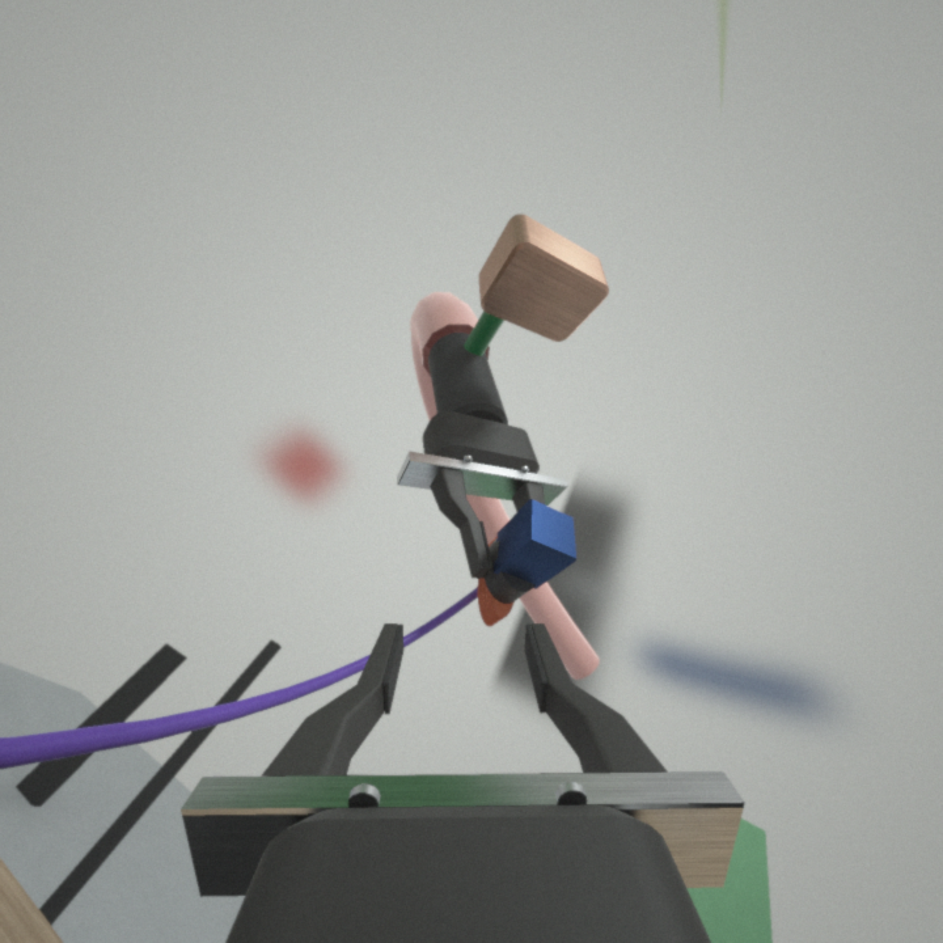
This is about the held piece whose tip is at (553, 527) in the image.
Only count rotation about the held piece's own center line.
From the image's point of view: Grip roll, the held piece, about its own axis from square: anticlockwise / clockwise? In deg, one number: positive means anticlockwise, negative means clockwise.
-19

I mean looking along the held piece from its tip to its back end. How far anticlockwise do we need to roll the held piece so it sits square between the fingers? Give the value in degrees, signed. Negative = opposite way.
19

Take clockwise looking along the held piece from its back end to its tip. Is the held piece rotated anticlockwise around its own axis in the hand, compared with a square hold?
Yes

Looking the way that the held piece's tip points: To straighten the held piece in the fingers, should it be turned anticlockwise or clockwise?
Clockwise
